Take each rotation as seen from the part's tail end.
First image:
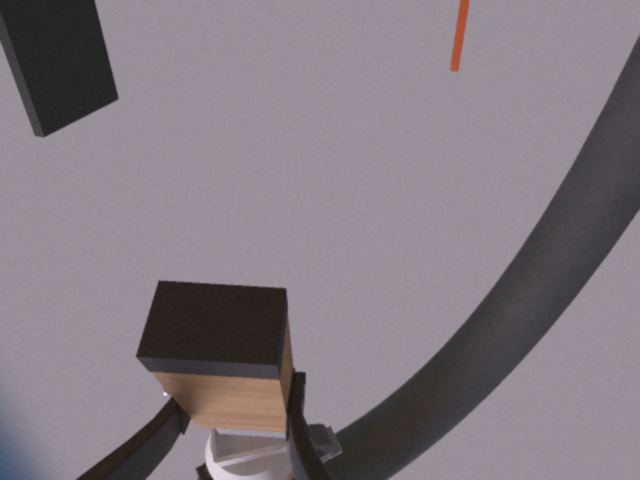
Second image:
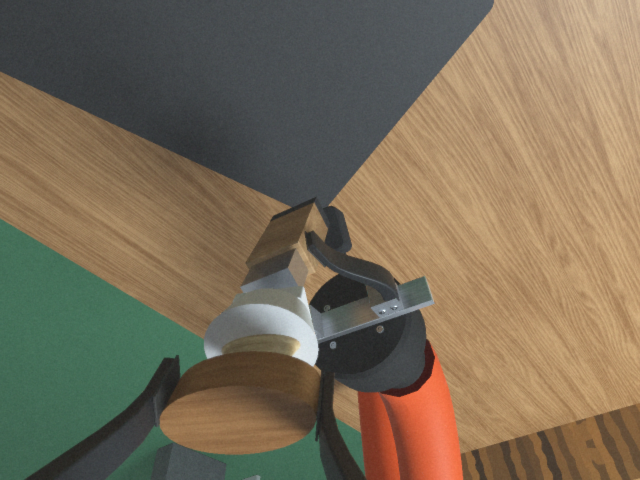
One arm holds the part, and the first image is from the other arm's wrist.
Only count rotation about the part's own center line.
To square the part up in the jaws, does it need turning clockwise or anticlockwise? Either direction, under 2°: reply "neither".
Clockwise
